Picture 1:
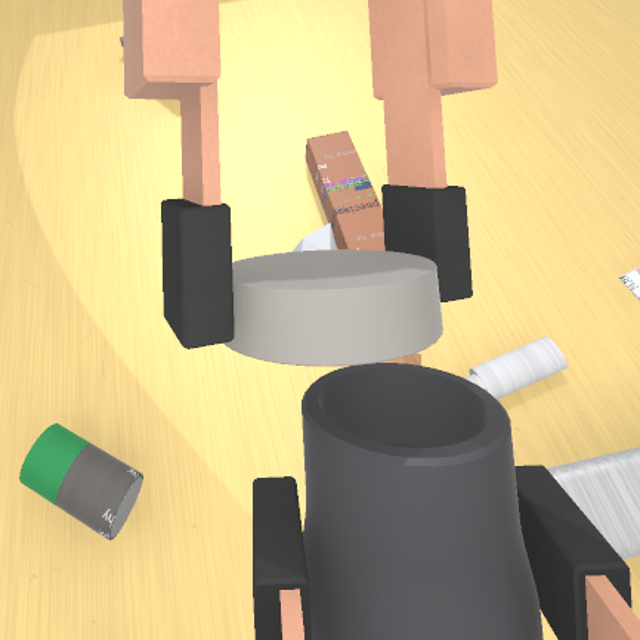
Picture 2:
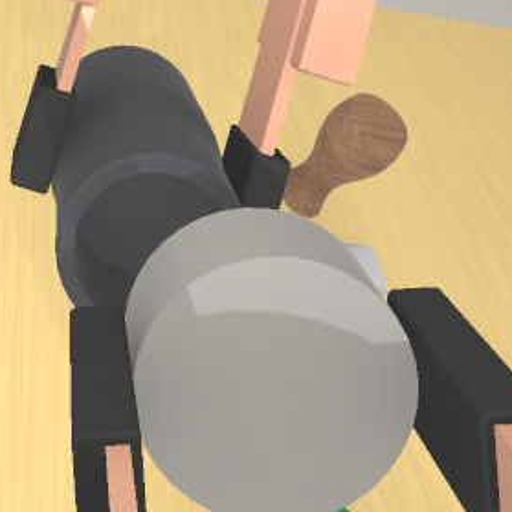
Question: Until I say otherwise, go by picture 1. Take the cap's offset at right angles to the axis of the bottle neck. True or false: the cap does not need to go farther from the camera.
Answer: False

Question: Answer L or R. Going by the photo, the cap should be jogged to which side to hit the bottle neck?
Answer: R

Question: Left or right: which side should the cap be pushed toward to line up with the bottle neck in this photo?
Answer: right

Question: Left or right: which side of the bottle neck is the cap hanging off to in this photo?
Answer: left

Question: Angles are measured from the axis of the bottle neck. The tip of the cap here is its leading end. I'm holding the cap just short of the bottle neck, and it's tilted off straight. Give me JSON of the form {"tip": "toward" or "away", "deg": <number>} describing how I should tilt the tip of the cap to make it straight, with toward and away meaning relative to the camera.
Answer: {"tip": "away", "deg": 2}
